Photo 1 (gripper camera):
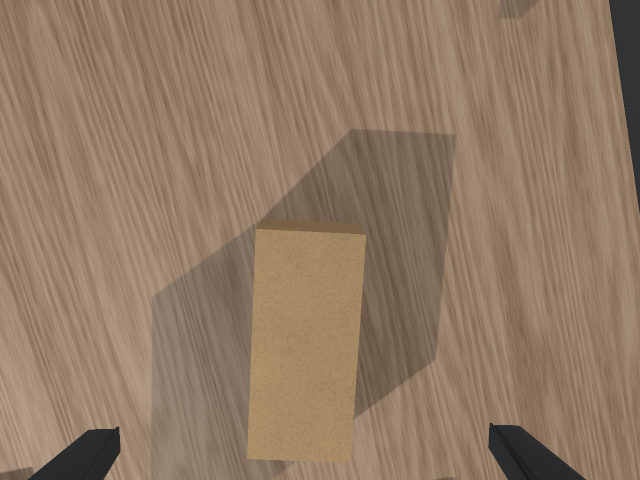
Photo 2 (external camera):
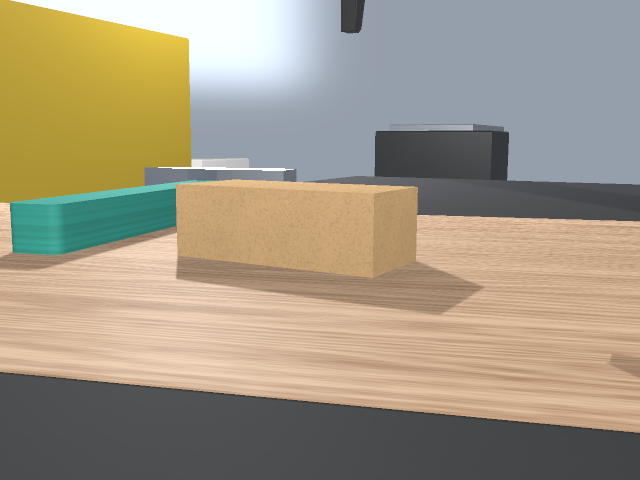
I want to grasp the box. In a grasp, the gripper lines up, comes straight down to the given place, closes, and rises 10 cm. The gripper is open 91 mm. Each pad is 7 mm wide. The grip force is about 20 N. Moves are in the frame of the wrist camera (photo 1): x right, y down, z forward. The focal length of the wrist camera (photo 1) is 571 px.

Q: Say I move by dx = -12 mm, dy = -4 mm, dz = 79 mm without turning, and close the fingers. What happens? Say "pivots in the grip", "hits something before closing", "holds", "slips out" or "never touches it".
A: holds

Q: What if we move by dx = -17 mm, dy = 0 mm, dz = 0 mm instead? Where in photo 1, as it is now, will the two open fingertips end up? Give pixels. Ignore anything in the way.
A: (52, 438) and (421, 435)

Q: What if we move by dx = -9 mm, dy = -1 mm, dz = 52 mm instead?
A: (147, 381) and (416, 379)

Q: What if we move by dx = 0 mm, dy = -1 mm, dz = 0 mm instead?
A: (120, 434) and (488, 430)

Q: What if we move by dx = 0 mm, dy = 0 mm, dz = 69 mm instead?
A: (187, 373) and (434, 371)

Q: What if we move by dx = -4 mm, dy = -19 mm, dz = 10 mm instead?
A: (118, 353) and (461, 351)

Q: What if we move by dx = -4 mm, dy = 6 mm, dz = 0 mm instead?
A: (102, 461) and (471, 457)
